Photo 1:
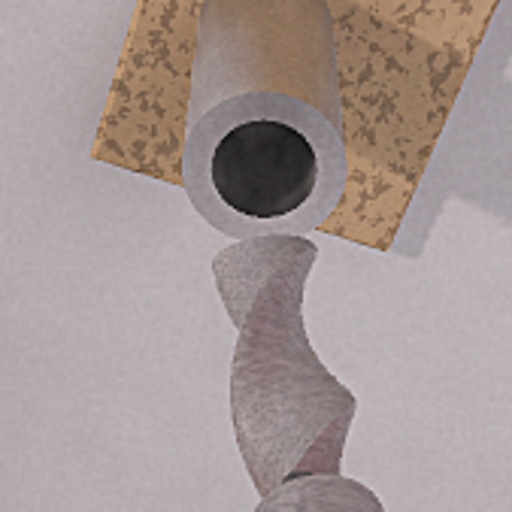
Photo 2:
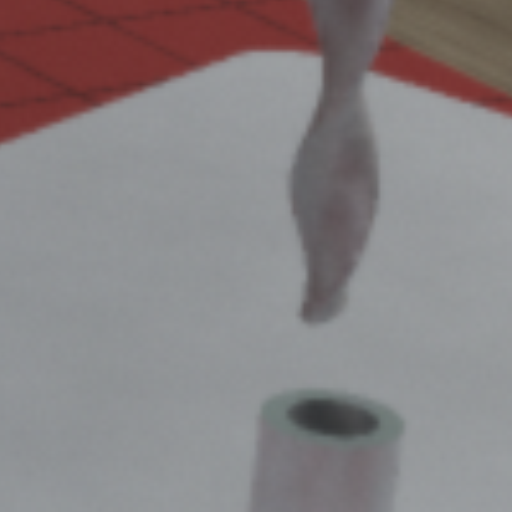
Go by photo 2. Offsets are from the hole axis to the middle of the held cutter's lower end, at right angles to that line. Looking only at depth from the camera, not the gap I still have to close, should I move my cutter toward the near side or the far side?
Toward the near side.

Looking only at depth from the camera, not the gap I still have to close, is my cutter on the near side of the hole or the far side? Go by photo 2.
It's on the far side.

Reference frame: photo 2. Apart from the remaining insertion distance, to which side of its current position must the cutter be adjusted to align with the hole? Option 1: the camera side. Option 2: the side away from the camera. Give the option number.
1

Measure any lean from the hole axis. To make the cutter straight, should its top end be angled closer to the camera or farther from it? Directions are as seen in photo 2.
It should be angled farther from the camera.

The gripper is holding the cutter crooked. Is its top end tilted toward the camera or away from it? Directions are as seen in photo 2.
toward

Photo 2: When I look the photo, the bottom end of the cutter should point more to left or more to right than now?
left

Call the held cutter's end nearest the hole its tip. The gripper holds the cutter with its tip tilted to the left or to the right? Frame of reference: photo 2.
The tip is tilted to the right.

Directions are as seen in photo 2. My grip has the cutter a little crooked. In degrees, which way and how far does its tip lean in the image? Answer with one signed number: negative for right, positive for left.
-2°

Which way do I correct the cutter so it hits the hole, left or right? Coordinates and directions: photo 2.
right

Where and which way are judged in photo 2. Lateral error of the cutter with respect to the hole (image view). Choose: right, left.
Left
